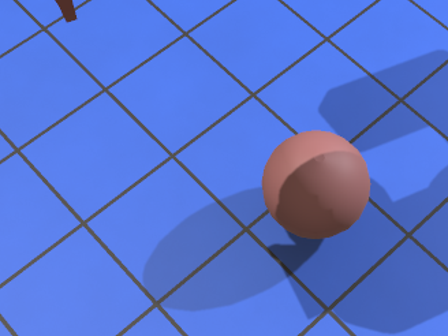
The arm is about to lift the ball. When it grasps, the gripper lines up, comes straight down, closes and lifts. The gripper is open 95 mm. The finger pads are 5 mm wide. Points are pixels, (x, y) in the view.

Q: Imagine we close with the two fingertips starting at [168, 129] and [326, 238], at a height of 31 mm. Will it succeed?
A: No.
